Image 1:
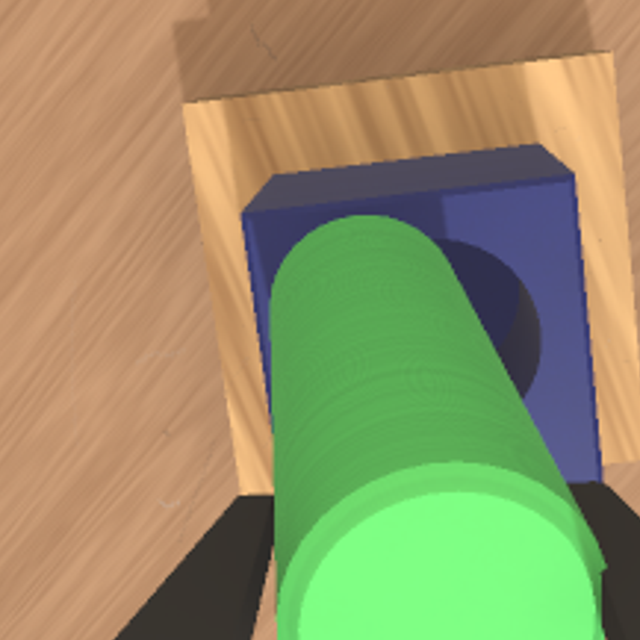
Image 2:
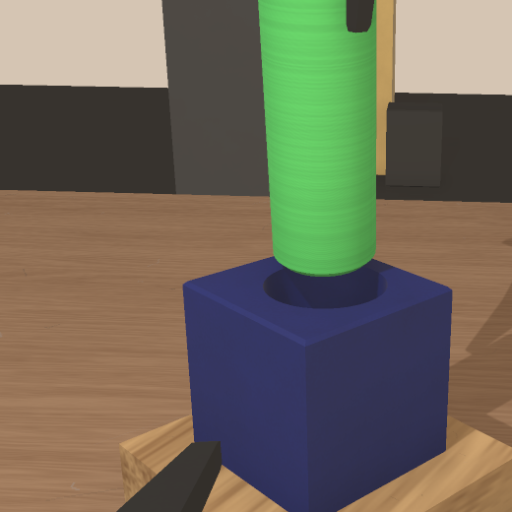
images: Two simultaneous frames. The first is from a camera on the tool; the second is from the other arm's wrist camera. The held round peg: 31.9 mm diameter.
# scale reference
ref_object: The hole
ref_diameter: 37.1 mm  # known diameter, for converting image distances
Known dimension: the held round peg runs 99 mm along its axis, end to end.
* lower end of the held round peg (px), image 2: (324, 254)
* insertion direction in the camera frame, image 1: [0.01, -0.19, 0.98]
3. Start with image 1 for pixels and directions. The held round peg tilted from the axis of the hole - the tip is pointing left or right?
left
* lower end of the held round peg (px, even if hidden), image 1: (364, 303)
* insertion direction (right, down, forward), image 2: [-0.01, 0.93, 0.36]
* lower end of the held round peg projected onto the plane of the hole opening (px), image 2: (325, 266)
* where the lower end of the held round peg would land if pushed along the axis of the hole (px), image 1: (364, 298)
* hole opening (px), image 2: (325, 283)
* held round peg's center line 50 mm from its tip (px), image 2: (320, 99)
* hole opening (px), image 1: (435, 343)
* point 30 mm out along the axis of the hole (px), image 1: (440, 393)
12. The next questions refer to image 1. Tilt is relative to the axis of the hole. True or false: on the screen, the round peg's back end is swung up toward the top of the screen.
False
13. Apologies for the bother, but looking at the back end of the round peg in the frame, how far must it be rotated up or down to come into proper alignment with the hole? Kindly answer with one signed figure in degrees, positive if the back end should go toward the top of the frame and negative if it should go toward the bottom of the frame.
+5.0°
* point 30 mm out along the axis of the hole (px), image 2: (324, 186)
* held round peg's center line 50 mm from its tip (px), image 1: (394, 419)
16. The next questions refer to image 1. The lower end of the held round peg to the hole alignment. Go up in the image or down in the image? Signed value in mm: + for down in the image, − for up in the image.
8.0
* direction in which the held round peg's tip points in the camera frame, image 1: [-0.10, -0.27, 0.96]
